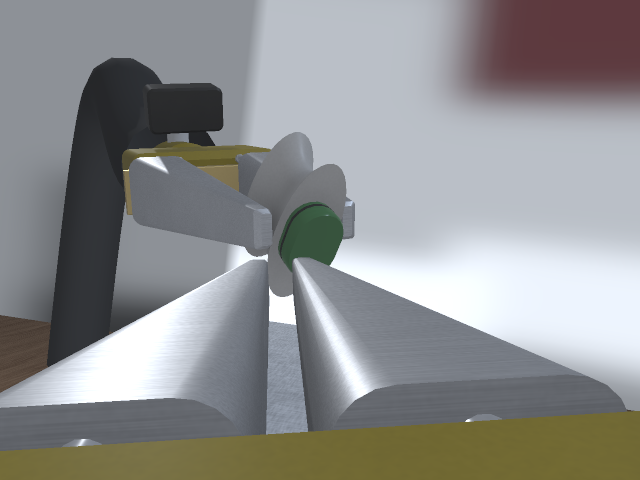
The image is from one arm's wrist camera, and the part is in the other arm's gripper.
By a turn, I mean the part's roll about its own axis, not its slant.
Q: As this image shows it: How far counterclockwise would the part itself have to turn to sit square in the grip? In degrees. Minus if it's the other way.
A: 13
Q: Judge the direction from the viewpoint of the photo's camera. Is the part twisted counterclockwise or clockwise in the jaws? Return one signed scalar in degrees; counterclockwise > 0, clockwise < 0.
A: -13
